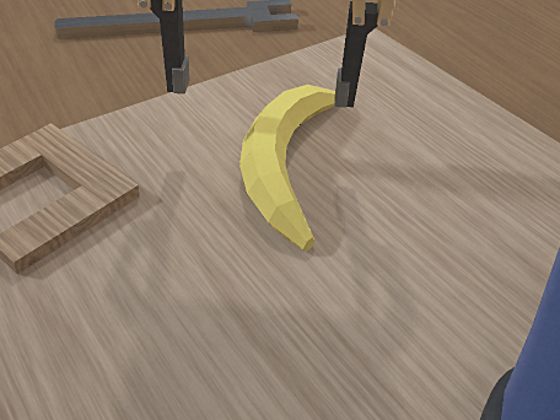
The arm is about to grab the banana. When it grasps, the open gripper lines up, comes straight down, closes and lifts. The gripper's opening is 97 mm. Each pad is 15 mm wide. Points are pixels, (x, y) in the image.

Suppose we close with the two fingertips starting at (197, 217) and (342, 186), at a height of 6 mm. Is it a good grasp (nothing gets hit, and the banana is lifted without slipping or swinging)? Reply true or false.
true
